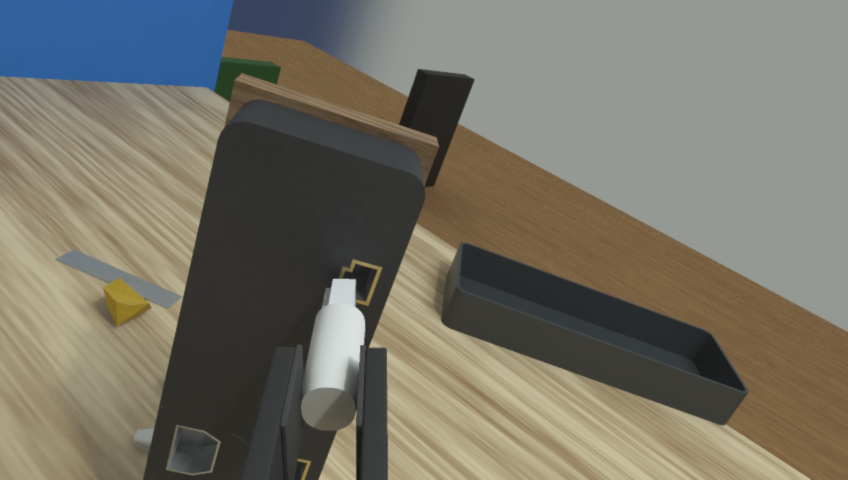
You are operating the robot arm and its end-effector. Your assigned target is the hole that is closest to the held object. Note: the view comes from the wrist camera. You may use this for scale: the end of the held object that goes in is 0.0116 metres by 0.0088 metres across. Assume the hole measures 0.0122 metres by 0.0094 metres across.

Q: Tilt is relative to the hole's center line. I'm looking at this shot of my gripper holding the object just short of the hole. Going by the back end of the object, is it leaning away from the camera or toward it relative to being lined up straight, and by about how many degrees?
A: Away from the camera, 2°

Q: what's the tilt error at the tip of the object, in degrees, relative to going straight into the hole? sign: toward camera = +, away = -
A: +2°

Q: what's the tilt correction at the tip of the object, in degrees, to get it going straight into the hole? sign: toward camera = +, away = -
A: -2°

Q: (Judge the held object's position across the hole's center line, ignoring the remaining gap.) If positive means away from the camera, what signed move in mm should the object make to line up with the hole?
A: -2.4 mm

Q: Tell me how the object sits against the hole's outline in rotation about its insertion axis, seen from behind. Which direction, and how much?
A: Counterclockwise, 17 degrees

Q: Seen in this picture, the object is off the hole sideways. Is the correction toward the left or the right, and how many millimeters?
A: Toward the right, 4.6 mm

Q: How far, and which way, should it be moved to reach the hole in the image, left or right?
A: 4.6 mm right
